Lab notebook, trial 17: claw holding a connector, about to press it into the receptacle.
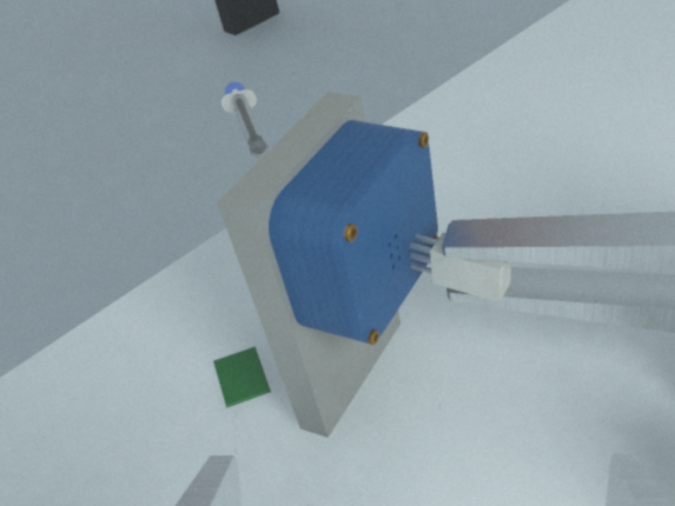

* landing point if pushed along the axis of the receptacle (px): [410, 250]
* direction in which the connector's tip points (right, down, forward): [-0.92, -0.29, 0.27]
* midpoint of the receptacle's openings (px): [395, 251]

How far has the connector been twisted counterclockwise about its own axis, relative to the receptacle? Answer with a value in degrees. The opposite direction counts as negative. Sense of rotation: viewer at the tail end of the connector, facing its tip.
0

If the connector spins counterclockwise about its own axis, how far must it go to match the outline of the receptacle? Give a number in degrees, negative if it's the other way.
0
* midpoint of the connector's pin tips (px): [413, 251]

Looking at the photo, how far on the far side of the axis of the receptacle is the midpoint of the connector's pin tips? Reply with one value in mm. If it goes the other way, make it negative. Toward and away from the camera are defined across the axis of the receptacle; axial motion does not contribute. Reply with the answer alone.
+13.3

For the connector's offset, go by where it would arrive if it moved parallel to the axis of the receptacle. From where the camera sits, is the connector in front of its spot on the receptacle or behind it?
behind

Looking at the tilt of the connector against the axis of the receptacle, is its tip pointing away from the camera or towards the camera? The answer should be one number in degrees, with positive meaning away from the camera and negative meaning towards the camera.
-2
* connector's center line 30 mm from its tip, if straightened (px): [487, 267]
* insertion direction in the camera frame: [-0.92, -0.24, 0.32]
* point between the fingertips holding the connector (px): [447, 261]
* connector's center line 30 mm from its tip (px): [487, 271]

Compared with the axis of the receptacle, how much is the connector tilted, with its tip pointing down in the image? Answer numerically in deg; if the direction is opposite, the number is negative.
-3
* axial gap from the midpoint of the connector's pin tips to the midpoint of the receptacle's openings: 1.5 mm
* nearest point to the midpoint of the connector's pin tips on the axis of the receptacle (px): [399, 252]
